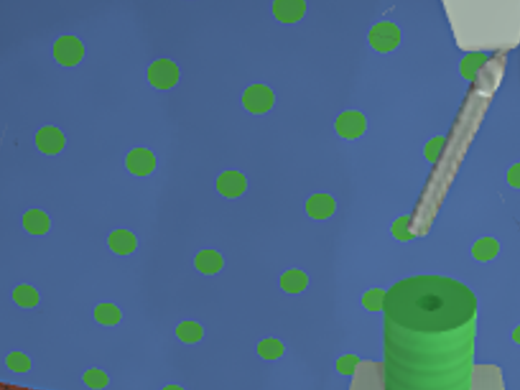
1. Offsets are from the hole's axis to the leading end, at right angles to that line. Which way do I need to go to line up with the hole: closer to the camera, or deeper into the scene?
Closer to the camera.

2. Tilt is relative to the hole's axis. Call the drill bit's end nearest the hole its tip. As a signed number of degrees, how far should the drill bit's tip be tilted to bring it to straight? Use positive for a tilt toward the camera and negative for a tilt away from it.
+12°

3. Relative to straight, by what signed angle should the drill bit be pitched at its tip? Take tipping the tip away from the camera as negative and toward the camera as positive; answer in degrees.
+12°

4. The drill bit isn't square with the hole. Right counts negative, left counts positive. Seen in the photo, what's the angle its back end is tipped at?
-18°

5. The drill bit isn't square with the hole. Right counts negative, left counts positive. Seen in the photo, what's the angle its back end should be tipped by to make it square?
18°

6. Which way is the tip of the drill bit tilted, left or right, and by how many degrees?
Left, 18 degrees

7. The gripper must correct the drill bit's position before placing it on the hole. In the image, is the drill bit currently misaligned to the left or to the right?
To the left

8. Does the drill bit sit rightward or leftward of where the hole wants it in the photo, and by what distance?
Leftward, 2.0 mm
